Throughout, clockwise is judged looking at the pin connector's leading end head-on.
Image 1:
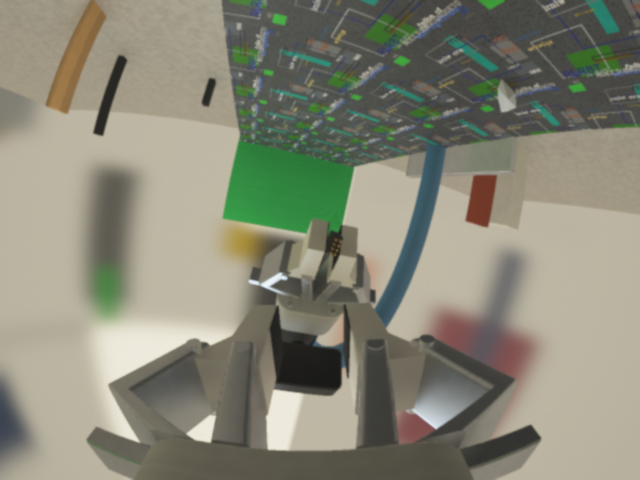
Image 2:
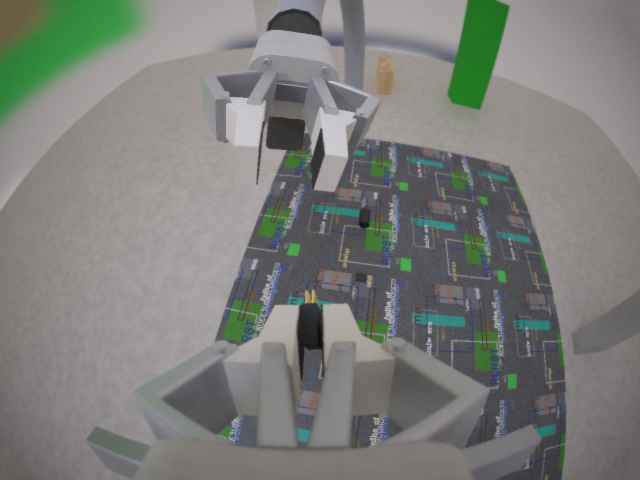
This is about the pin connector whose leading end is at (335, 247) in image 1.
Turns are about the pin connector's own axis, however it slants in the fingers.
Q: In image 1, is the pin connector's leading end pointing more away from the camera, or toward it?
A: Toward
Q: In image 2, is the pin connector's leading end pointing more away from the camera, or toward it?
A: Away
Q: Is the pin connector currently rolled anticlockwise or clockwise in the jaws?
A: Clockwise
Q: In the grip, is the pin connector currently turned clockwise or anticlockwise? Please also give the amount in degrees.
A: 9 degrees clockwise
